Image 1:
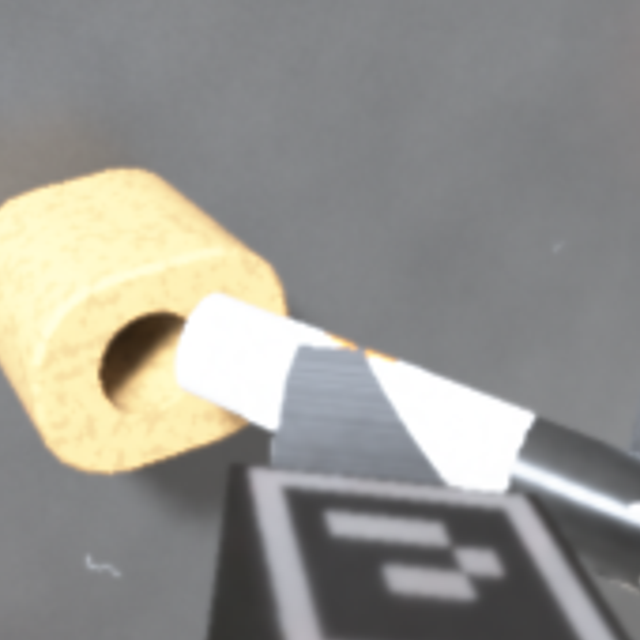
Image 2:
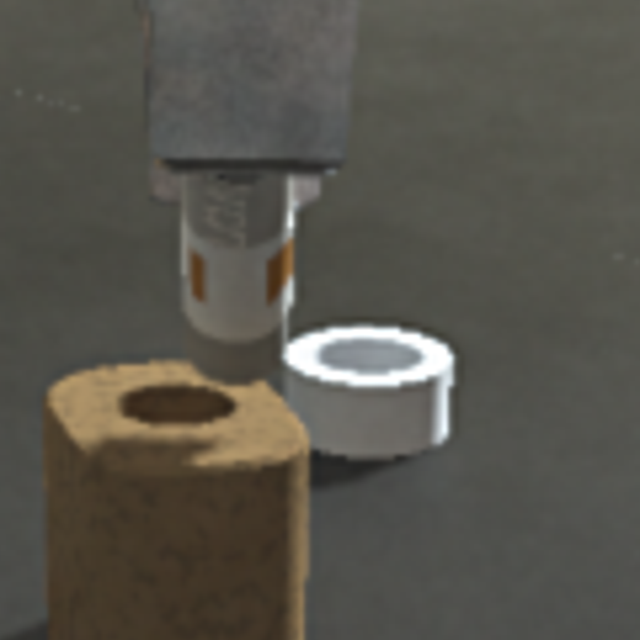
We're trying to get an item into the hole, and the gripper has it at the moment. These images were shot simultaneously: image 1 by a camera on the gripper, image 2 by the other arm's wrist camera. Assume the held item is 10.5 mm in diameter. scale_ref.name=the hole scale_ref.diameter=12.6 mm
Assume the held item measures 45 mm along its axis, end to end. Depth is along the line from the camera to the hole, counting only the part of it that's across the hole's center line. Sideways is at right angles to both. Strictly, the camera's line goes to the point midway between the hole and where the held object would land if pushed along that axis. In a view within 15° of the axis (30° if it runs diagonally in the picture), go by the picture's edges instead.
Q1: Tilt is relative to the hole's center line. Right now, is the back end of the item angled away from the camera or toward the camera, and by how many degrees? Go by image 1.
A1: Away from the camera, 27 degrees

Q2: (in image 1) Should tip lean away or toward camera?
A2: away

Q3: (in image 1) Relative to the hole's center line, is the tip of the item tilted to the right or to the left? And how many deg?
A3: Left, 23 deg

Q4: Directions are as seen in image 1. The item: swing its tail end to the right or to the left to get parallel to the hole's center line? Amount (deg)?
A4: Left, 23 deg

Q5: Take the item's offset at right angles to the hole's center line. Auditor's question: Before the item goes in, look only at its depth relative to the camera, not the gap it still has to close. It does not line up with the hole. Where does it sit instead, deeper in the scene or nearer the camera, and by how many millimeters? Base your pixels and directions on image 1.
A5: Nearer the camera, 3.1 mm

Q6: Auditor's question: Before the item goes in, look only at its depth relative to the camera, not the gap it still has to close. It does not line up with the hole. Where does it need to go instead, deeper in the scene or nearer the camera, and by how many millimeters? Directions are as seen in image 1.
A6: Deeper in the scene, 3.1 mm

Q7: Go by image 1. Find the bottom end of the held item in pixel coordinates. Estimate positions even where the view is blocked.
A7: (200, 341)

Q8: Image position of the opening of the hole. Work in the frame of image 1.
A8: (151, 363)

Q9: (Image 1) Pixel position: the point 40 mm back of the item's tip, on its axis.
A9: (611, 511)

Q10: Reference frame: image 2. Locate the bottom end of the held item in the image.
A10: (235, 346)

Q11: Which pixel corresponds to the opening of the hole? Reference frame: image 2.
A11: (175, 404)

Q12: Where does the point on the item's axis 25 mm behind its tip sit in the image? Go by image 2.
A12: (237, 188)

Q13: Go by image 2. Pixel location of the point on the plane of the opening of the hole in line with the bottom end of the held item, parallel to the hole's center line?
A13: (235, 410)

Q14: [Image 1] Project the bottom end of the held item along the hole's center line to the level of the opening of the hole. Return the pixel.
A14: (172, 311)
